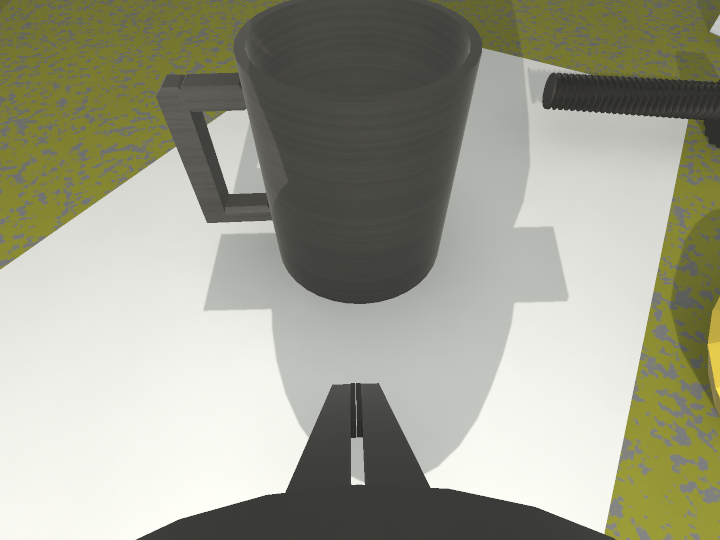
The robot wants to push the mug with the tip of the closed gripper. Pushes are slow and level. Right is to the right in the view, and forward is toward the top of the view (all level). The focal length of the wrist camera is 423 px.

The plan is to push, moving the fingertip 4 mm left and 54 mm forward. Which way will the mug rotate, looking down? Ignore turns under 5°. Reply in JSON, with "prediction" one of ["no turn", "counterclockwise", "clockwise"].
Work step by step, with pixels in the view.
The push goes from [355, 390] to [347, 267].
In the view, it goes mostly up.
The center of mass is at [343, 172]. Projected to the push's height, it's at [345, 222].
The push's line passes through the center of mass.
Pushing up, through the center of mass, slides it with almost no turn.
Answer: {"prediction": "no turn"}

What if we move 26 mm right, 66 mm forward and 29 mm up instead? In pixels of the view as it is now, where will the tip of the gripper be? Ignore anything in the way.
[422, 195]

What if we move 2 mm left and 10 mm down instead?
[350, 401]

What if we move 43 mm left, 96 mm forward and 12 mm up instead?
[262, 180]

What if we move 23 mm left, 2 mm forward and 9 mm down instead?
[291, 394]

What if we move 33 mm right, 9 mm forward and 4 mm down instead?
[446, 371]

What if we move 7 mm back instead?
[355, 410]
